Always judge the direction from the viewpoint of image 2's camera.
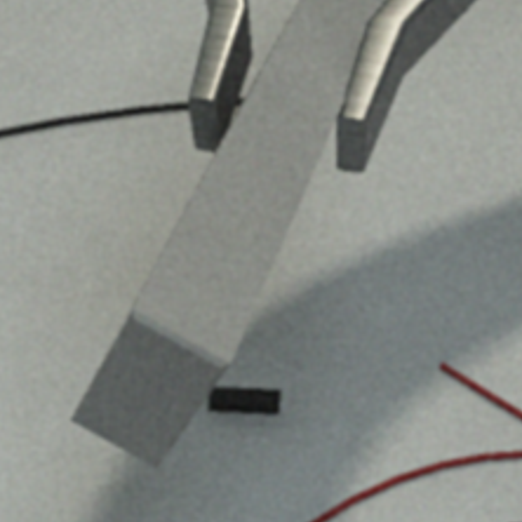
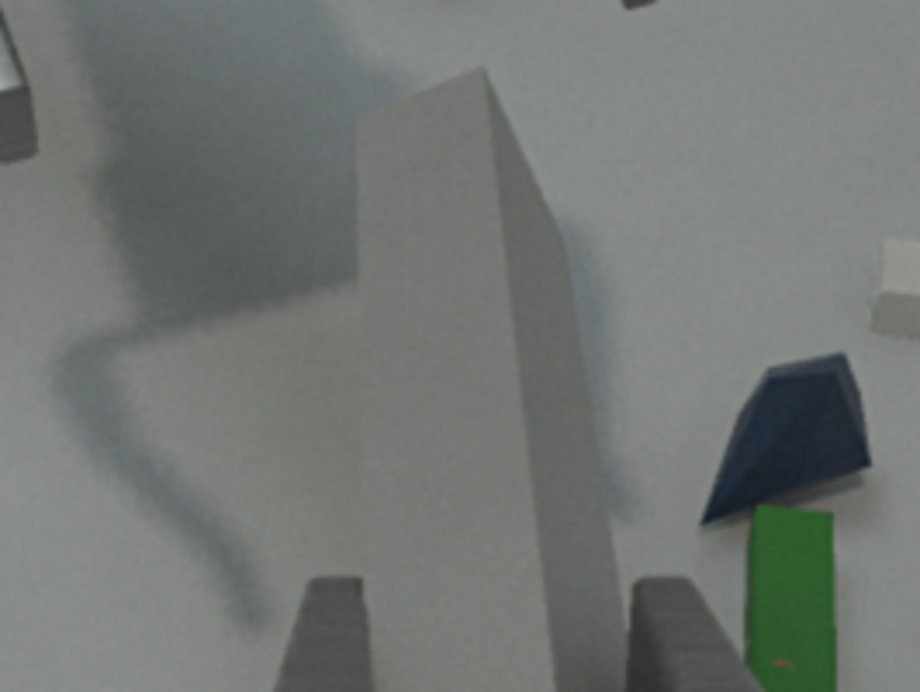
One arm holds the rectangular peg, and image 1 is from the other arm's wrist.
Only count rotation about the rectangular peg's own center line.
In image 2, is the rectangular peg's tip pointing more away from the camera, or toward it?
away
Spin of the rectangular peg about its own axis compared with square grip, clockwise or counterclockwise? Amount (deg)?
counterclockwise, 25 degrees
